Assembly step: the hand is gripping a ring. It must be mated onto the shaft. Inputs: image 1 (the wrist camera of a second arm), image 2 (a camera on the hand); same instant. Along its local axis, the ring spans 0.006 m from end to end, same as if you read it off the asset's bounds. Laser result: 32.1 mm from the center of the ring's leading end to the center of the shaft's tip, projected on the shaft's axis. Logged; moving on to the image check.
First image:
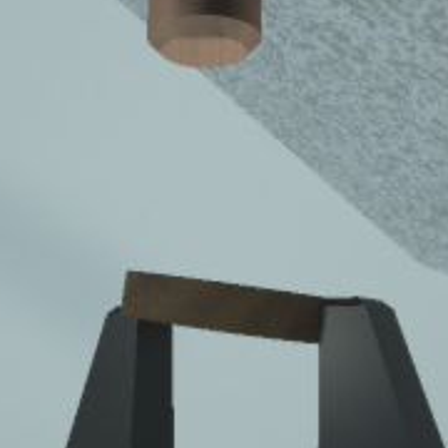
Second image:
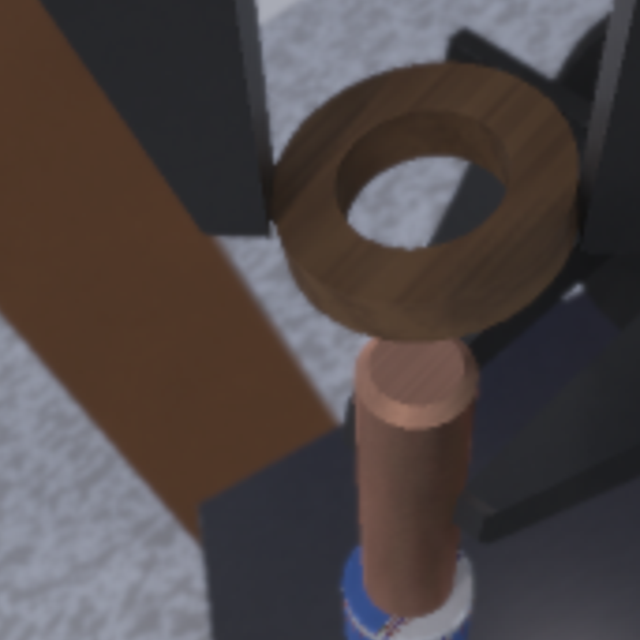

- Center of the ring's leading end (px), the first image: (233, 285)
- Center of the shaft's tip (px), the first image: (203, 52)
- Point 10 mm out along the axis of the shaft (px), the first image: (203, 121)
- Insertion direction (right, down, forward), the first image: [0.01, -0.98, 0.20]
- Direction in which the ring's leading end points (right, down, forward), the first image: [0.14, -0.98, 0.12]
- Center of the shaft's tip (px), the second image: (416, 365)
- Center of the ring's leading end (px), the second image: (429, 222)
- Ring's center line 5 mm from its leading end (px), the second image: (423, 184)
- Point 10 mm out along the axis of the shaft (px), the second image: (418, 314)
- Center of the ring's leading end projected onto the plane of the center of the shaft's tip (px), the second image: (421, 408)
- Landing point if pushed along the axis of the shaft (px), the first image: (234, 64)
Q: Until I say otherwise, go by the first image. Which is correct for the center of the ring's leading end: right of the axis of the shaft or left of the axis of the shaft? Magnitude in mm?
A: Right, 4.4 mm
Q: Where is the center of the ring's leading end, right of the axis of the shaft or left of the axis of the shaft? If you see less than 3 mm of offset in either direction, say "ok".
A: Right
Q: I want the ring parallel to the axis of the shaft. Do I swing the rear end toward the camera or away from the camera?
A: Toward
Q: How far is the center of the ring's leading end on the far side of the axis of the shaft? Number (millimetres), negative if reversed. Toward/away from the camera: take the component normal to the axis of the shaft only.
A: 4.6
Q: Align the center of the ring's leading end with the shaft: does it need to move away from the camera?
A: No
